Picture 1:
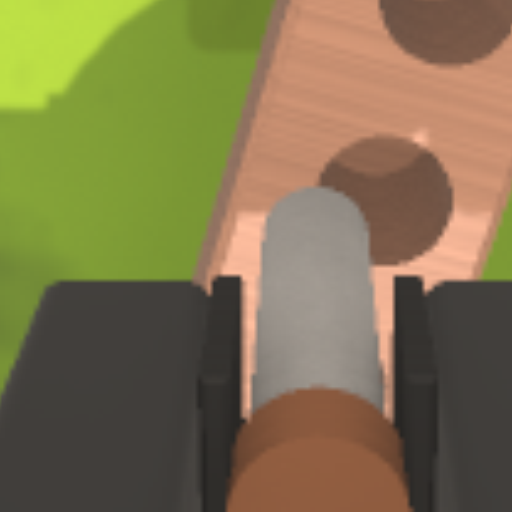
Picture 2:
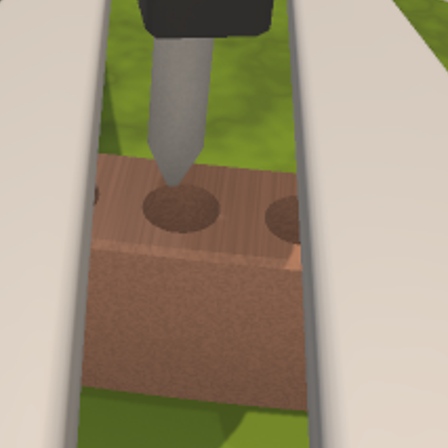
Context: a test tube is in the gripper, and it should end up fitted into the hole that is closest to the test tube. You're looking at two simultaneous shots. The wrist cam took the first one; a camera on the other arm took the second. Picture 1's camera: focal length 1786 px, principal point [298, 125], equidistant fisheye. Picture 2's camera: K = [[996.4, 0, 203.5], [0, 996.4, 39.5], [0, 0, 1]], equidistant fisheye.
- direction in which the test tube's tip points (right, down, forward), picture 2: [-0.08, 0.86, 0.50]
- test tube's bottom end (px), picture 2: [172, 182]
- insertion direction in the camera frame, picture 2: [-0.05, 0.87, 0.50]
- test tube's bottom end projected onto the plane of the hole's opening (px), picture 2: [172, 184]
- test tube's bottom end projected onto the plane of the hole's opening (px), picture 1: [315, 206]
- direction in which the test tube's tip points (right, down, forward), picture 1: [0.01, -0.27, 0.96]
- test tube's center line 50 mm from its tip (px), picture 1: [317, 410]
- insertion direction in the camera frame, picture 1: [0.01, -0.29, 0.96]
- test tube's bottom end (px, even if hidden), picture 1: [315, 207]
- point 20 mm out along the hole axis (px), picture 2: [185, 118]
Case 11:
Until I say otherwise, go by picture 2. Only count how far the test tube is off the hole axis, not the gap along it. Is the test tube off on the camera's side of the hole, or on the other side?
the other side
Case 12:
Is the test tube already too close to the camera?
No
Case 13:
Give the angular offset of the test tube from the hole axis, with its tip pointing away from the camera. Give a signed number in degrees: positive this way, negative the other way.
0
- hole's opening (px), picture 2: [181, 207]
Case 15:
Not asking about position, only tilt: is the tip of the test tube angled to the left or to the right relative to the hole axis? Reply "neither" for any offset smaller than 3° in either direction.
neither
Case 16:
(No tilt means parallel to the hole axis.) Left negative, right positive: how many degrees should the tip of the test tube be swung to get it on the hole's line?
2°
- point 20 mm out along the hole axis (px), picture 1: [390, 274]
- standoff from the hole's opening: 0 mm
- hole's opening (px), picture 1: [383, 201]
